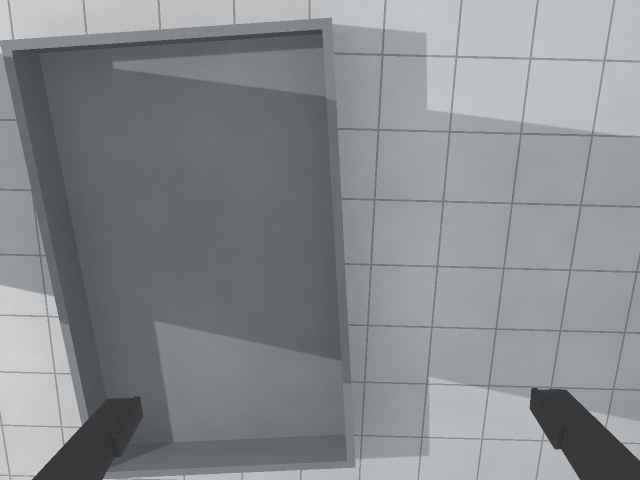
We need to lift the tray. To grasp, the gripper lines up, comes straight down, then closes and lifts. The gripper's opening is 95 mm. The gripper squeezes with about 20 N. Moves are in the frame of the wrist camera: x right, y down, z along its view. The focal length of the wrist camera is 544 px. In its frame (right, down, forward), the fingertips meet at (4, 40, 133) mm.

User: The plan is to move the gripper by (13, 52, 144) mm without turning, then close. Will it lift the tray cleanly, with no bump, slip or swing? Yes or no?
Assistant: Yes

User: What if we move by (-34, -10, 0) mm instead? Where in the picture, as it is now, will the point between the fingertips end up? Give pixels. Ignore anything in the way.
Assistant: (195, 360)

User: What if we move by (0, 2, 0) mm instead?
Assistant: (334, 409)

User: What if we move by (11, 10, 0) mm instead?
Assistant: (380, 441)

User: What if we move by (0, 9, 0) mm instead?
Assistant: (334, 439)

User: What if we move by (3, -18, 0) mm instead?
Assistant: (346, 326)

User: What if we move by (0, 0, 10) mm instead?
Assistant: (333, 390)

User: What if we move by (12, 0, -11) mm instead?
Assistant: (388, 415)
